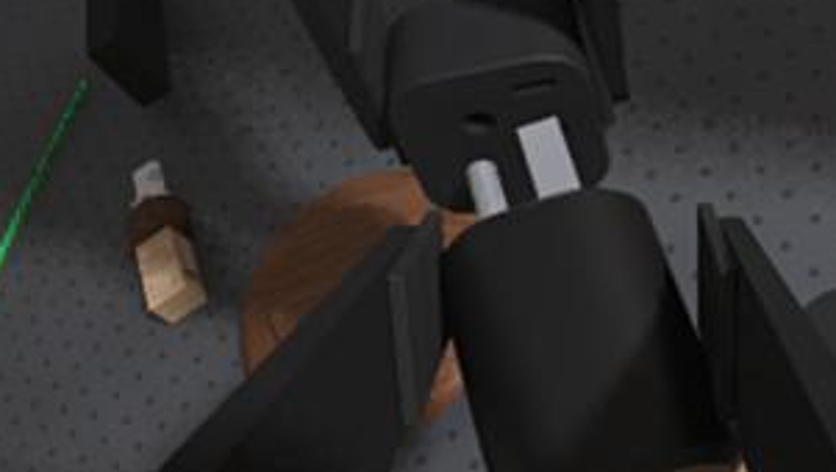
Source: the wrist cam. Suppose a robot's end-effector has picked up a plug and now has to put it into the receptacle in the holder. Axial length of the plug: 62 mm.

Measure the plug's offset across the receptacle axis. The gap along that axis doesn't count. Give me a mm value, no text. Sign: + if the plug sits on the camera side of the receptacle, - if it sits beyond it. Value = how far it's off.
3.3

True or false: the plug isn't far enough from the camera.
True

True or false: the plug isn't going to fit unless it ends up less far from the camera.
False

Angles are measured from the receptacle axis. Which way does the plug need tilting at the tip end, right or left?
Right

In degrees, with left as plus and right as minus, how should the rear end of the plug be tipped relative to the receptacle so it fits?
+9°

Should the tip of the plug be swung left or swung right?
It should be swung right.
